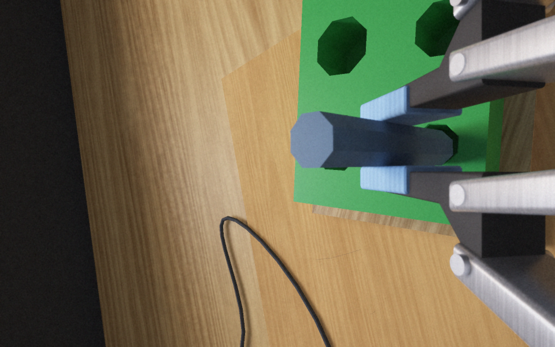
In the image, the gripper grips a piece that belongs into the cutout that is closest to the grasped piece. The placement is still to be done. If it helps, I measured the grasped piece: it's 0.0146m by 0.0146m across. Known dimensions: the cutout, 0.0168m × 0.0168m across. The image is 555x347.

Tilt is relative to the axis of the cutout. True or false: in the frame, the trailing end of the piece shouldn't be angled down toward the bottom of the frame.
True
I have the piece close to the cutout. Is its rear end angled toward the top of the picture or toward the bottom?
Bottom
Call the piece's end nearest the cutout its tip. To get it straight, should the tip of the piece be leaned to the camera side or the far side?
Lean it 6.1° to the far side.
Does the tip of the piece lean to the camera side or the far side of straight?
It leans to the camera side, by 6.1°.
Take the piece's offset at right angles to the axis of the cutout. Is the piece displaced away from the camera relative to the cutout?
No
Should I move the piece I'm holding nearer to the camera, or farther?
I should move it farther.
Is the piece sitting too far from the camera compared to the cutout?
No
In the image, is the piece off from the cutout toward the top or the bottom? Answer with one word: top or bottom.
bottom
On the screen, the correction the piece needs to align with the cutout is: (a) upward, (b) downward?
(a) upward
